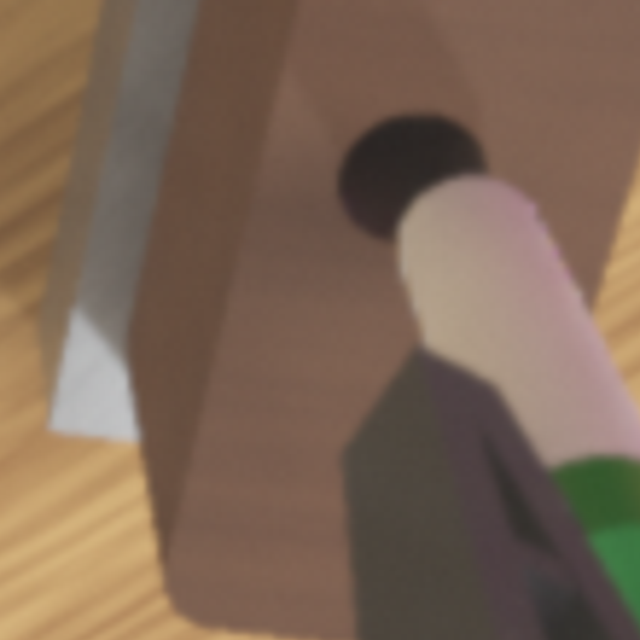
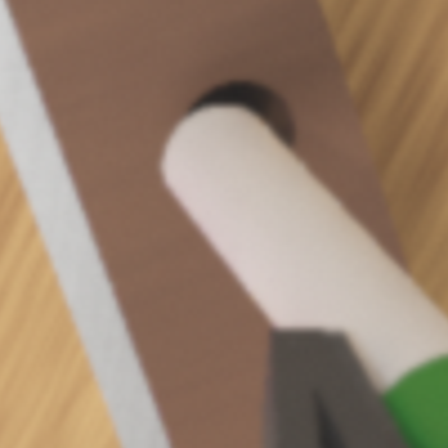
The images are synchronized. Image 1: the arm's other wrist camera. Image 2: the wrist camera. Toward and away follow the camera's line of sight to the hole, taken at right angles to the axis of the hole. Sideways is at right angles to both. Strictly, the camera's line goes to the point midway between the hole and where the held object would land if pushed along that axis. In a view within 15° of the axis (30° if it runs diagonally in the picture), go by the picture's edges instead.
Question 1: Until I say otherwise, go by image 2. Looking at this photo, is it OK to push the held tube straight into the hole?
No. Swing the held tube's back end 8.1 degrees left and 5.8 degrees toward the top of the picture, pivoting on its tip. Shift the held tube 3 mm right. Then guide it straight in.

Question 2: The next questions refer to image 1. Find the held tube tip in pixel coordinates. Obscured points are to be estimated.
(468, 241)

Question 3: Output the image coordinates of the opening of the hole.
(412, 178)

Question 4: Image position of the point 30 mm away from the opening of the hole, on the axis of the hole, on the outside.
(508, 416)

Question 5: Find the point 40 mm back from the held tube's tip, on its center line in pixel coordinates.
(577, 498)

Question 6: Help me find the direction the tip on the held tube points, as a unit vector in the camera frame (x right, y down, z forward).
[0.12, -0.30, 0.95]

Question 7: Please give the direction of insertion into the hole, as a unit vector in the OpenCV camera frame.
[0.04, -0.45, 0.89]

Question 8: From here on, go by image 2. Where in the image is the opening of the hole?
(238, 135)

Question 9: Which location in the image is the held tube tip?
(214, 154)

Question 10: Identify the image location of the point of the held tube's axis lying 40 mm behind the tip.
(405, 377)

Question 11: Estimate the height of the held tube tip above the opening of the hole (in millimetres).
6 mm

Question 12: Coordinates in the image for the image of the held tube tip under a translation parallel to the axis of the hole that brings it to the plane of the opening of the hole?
(201, 135)

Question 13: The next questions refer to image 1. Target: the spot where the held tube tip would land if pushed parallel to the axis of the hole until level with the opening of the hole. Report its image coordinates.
(451, 199)
